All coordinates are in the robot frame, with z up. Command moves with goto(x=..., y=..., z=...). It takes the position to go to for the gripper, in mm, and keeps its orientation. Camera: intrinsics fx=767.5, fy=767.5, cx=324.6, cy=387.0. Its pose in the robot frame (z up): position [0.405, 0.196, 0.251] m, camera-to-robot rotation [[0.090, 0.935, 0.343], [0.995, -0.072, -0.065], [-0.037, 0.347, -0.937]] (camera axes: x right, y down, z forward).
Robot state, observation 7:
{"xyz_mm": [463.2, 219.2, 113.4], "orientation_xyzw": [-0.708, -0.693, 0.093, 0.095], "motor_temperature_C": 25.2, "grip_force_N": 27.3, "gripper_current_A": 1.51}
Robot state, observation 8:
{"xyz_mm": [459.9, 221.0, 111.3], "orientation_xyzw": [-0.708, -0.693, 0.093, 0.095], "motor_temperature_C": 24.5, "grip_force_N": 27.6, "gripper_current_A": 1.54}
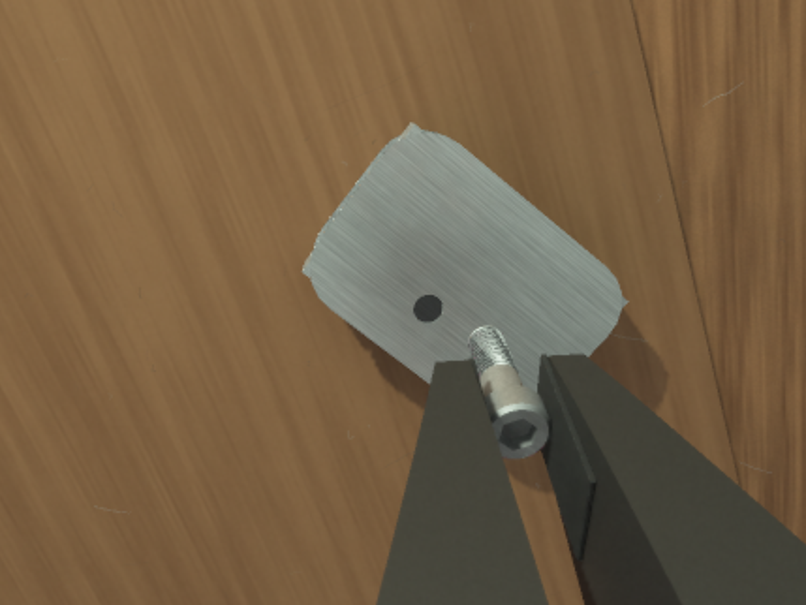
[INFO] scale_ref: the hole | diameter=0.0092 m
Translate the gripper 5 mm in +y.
goto(x=459.9, y=226.0, z=111.3)

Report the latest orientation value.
[-0.708, -0.693, 0.093, 0.095]
